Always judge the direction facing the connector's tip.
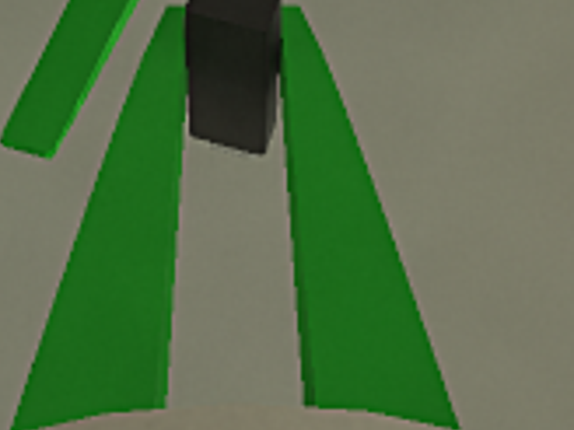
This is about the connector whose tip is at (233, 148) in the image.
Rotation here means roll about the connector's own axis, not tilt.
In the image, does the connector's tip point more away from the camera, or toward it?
Away
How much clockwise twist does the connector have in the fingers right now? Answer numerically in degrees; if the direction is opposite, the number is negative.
-17.3
